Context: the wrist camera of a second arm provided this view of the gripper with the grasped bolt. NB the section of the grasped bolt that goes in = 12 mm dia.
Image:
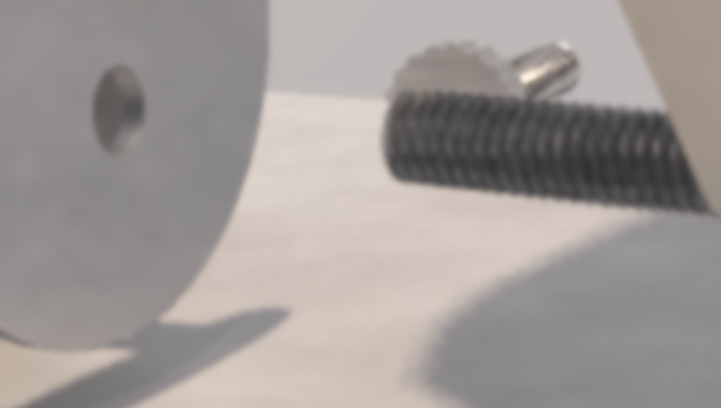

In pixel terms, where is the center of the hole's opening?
(119, 110)
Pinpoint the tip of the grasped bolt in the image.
(402, 135)
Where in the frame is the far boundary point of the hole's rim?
(145, 111)
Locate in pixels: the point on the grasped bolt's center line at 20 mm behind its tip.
(554, 150)
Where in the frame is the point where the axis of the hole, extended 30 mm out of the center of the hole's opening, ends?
(312, 114)
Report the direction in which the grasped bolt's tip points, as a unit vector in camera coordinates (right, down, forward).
[-0.82, -0.03, 0.57]
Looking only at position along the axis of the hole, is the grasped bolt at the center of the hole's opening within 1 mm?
No
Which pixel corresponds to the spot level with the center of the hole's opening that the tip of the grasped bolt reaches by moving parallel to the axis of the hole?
(110, 127)
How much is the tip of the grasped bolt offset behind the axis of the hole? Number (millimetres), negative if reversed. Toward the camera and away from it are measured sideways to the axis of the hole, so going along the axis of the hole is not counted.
-2.0
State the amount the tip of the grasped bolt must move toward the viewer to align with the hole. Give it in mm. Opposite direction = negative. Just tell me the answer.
-2.0
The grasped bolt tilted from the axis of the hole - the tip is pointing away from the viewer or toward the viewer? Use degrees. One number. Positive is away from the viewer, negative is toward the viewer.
0
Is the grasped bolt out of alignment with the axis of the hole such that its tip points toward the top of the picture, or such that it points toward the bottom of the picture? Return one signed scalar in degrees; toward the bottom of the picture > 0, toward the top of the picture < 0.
-4
